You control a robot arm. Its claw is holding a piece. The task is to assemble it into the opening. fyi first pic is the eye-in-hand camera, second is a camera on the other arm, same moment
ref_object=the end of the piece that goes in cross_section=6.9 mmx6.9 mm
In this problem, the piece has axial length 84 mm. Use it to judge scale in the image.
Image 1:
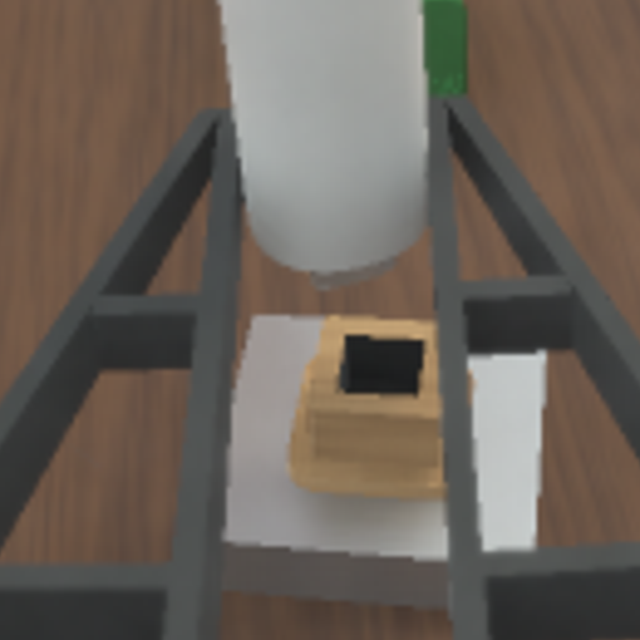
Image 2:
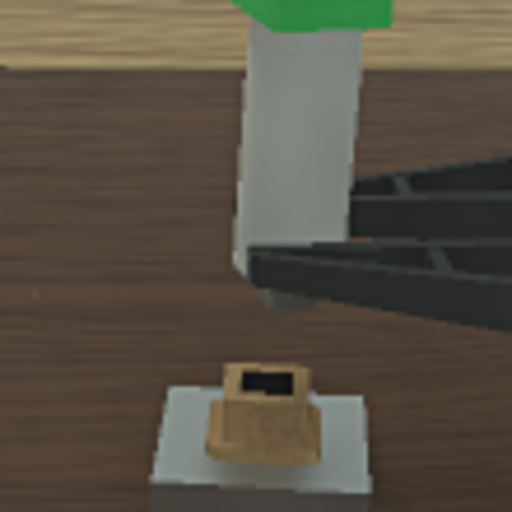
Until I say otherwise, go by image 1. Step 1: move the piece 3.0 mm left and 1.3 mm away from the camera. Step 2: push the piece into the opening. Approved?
Not yet. That move goes the wrong way. Roll the piece 24.3 deg clockwise, as seen from its upper end. Move the piece 3.0 mm right and 1.3 mm away from the camera. Then guide it straight in.

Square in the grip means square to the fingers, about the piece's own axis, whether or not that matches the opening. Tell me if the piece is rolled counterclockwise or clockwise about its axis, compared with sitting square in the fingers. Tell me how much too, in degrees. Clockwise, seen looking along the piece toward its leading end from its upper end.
Counterclockwise, 17.1 deg

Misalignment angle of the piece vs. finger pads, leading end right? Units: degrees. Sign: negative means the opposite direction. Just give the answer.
0.0
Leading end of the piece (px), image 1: x=342, y=262
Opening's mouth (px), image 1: x=381, y=365
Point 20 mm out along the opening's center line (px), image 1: x=377, y=185
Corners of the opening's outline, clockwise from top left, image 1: x=345, y=334, x=426, y=339, x=418, y=397, x=335, y=391
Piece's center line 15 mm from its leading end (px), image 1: x=329, y=114
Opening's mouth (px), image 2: x=267, y=382
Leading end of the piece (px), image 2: x=284, y=303
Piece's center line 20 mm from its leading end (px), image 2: x=296, y=162
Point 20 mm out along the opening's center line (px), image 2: x=275, y=247
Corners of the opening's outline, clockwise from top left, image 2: x=241, y=370, x=293, y=373, x=293, y=396, x=239, y=392
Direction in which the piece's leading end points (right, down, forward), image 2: [-0.07, 0.97, 0.22]
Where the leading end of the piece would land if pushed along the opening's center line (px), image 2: x=279, y=392
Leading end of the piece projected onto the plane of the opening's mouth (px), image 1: x=347, y=377
